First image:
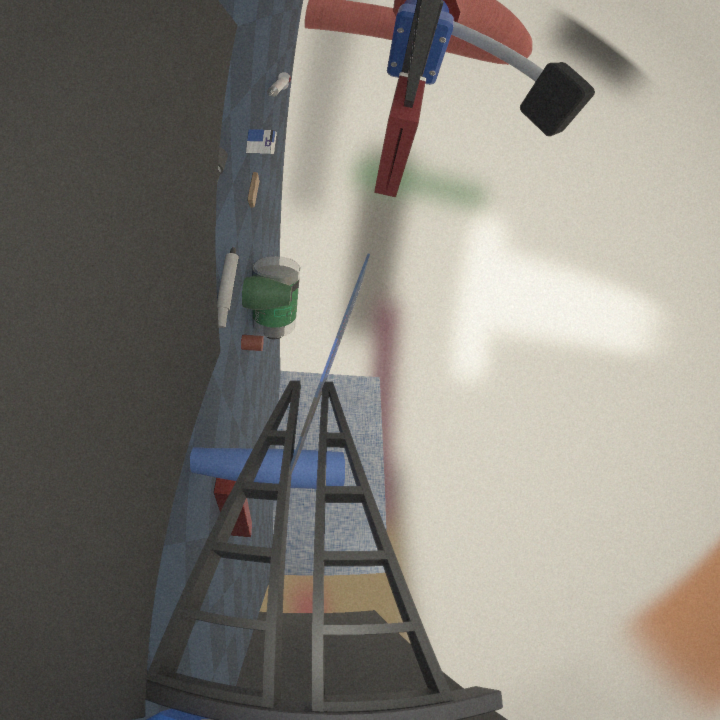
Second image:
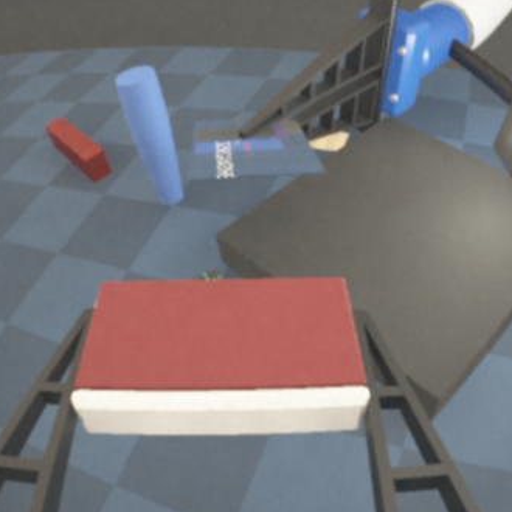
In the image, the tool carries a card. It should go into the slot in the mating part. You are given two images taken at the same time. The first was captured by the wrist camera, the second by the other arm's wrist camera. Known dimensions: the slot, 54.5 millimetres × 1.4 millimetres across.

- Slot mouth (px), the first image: [393, 162]
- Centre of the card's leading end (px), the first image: [363, 274]
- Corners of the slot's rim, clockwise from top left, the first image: [399, 129], [402, 129], [387, 189], [385, 188]
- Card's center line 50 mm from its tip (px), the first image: [320, 389]
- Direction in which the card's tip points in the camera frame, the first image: [0.34, -0.94, 0.03]
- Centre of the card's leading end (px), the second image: [257, 175]
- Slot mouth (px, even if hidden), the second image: [222, 298]
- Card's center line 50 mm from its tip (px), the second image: [248, 138]
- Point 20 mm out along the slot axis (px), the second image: [224, 252]
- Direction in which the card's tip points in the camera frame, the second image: [0.12, 0.54, -0.83]
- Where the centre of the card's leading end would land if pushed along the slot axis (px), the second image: [263, 304]
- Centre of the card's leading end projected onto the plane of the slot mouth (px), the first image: [390, 147]
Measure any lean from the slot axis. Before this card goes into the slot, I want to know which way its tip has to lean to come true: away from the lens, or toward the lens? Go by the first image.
Away from the lens
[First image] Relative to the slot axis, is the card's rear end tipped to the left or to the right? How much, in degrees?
Left, 9 degrees
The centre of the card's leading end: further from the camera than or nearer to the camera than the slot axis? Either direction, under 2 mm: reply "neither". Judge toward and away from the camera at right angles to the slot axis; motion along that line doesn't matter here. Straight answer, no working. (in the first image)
Nearer
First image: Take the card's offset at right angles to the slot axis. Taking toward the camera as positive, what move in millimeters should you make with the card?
-11.4 mm
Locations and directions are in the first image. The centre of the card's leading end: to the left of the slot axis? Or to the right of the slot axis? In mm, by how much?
Left, 2.8 mm
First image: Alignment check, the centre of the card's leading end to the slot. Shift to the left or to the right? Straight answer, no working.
Right
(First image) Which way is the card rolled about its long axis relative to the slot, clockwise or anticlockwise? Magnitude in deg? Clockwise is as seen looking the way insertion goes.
Clockwise, 1 degree
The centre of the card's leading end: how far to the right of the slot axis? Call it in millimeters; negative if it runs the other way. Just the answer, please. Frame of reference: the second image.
11.4
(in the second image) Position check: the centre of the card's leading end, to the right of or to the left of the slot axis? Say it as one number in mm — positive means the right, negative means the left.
11.4
